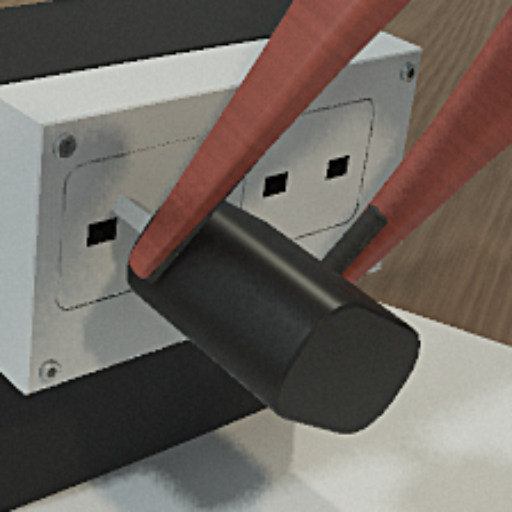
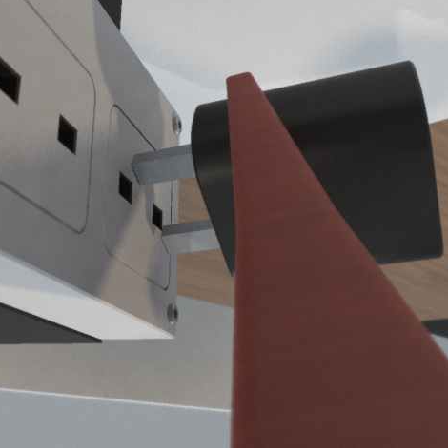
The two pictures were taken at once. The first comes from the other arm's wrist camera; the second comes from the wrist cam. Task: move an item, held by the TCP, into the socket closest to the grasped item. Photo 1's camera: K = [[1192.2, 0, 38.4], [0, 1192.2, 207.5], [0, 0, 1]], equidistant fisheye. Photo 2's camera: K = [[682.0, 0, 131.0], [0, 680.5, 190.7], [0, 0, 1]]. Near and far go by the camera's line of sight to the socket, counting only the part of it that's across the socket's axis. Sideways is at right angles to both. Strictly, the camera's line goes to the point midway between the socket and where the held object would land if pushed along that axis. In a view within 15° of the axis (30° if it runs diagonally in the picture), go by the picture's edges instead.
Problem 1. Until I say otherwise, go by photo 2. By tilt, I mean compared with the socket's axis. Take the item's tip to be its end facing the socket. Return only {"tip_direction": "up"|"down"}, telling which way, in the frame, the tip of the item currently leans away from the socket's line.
{"tip_direction": "down"}
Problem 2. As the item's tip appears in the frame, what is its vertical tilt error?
Tip tilted down
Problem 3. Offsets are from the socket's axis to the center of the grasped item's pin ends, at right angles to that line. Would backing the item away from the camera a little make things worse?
No
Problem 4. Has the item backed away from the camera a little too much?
No
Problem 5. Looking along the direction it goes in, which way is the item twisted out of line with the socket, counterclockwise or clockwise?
It's twisted 32° clockwise out of line.
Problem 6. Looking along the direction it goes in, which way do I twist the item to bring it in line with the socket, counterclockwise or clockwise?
Twist it 32° counterclockwise.
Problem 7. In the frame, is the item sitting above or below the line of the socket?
Below
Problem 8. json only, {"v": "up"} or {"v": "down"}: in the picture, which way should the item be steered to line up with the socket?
{"v": "up"}
